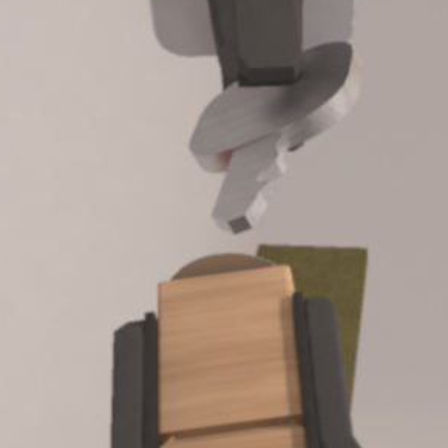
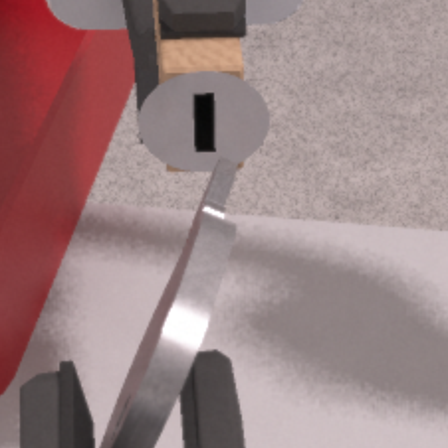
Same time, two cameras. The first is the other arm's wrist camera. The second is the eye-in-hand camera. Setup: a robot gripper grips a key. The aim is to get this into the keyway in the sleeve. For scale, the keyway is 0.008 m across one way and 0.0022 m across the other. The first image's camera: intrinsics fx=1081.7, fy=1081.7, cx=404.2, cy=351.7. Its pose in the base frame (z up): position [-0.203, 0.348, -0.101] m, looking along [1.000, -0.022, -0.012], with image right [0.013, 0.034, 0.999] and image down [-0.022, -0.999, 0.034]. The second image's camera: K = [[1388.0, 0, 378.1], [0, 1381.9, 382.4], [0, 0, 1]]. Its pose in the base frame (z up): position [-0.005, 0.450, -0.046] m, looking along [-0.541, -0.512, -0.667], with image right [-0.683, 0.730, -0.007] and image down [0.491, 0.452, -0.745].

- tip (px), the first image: [239, 225]
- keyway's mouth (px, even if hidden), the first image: [229, 295]
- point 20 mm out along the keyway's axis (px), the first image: [222, 169]
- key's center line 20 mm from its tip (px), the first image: [265, 141]
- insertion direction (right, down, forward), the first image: [0.14, 0.79, -0.59]
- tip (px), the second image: [224, 168]
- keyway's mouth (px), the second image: [204, 123]
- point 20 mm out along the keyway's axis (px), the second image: [219, 260]
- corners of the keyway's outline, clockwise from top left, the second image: [192, 93], [214, 92], [215, 151], [194, 152]
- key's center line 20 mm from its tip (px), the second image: [183, 289]
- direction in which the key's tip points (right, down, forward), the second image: [0.10, -0.66, 0.75]
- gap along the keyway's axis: 9.0 mm
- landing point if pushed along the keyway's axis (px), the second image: [217, 109]
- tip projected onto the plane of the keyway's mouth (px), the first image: [243, 285]

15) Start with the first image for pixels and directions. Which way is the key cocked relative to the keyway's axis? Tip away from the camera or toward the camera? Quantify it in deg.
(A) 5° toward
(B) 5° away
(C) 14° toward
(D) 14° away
C

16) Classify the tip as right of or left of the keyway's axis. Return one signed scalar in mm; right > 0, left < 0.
+1.6

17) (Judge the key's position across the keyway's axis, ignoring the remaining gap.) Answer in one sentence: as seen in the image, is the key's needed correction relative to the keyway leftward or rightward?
Its needed correction is leftward.

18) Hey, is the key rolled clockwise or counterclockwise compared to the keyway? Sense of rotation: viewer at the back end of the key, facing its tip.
clockwise

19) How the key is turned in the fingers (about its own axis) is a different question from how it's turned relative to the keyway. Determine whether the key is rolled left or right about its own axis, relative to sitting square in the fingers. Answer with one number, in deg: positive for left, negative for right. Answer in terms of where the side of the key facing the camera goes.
+29

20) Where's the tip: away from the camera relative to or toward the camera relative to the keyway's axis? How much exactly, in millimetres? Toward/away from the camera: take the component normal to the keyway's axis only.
1.6 mm toward

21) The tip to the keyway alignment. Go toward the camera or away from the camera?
away

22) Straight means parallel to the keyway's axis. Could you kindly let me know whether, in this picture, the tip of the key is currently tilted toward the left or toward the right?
The tip is tilted toward the left.

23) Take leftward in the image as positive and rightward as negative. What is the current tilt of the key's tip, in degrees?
11°

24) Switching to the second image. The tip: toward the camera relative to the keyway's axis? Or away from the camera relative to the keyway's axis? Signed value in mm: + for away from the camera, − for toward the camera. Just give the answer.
-1.7
